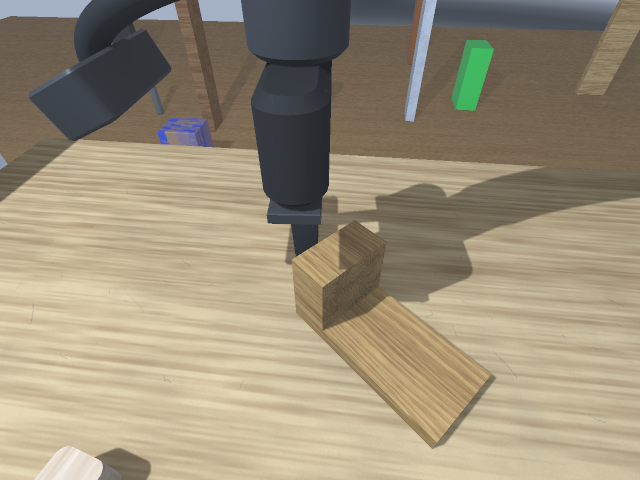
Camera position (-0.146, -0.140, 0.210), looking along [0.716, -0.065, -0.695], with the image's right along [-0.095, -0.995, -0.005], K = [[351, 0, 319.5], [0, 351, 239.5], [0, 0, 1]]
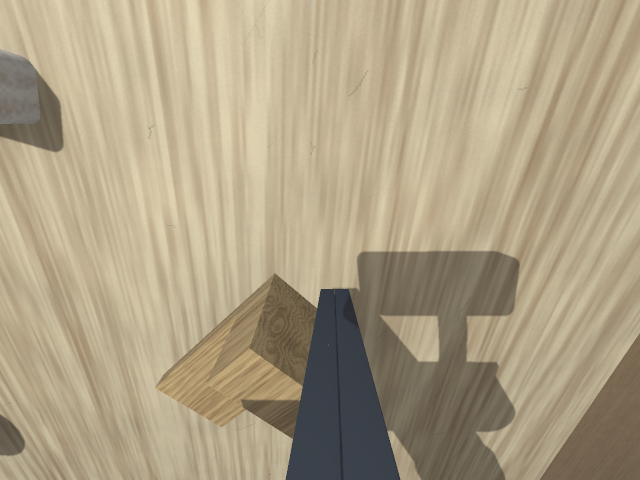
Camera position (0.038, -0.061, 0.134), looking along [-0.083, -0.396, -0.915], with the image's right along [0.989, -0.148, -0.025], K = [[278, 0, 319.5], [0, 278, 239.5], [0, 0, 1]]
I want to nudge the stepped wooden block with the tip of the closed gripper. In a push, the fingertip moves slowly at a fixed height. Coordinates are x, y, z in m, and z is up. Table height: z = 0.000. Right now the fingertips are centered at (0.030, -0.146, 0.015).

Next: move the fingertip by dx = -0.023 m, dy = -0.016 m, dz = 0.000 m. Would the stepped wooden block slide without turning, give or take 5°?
Yes.
